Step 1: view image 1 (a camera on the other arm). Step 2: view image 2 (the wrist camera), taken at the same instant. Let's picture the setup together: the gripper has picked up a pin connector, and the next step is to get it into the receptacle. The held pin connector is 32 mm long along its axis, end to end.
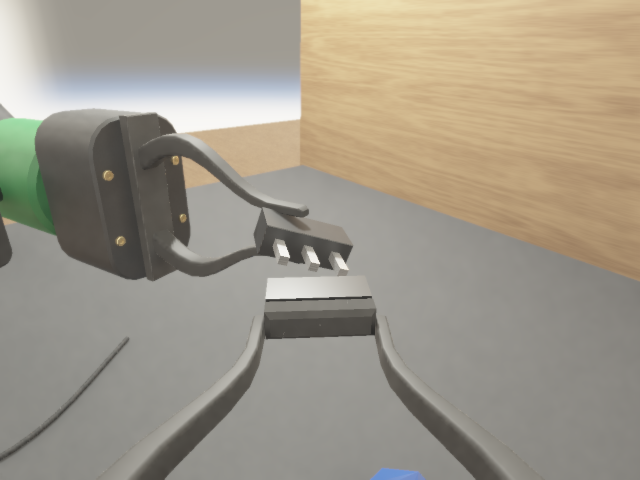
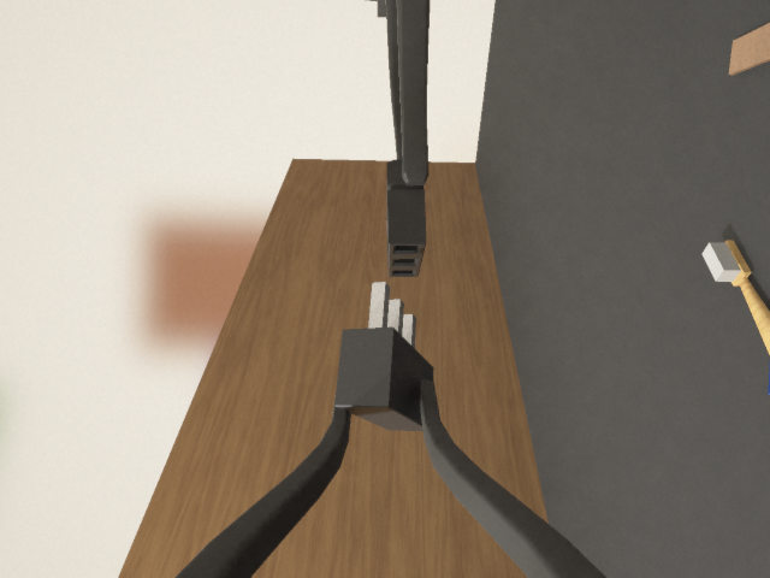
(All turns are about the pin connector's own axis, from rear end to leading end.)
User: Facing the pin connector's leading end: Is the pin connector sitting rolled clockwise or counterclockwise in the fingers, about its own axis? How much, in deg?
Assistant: clockwise, 19 degrees

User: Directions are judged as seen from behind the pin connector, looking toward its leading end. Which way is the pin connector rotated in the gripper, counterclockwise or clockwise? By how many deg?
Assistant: counterclockwise, 19 degrees

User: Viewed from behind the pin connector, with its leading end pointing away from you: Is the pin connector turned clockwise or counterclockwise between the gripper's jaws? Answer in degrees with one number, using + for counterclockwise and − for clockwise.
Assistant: 19

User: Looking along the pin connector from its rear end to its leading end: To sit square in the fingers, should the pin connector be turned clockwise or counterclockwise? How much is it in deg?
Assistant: clockwise, 19 degrees

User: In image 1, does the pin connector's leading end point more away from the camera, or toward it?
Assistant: toward
